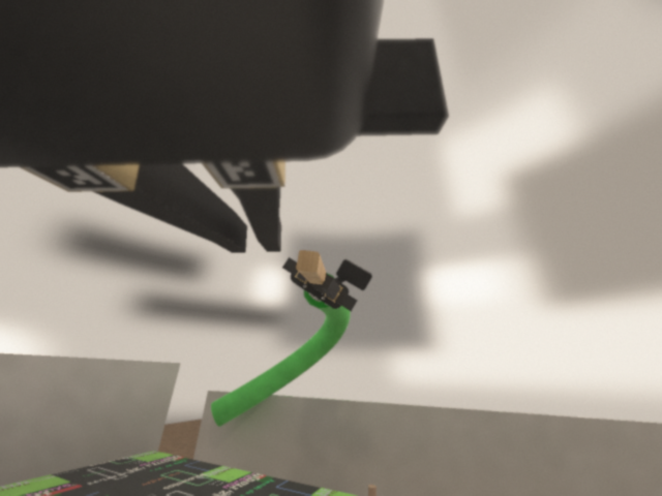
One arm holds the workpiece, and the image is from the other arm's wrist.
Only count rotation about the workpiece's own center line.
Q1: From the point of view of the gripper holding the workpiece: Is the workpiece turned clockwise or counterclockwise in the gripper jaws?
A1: clockwise

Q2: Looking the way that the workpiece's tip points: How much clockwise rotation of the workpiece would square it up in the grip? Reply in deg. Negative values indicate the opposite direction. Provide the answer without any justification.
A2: -25

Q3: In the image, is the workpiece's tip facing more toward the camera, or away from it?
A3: toward
